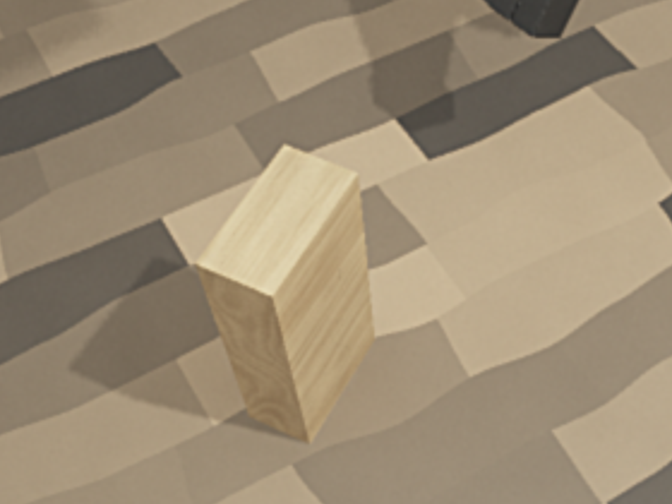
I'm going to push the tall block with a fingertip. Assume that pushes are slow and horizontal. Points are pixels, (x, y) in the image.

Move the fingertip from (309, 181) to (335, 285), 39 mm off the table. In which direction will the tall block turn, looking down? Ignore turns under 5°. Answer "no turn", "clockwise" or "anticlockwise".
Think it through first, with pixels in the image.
In the image, it goes mostly down.
The center of mass is at (298, 306). Projected to the push's height, it's at (299, 311).
The push's line passes right of the center of mass.
Pushing down, right of the center of mass, turns it clockwise.
Answer: clockwise
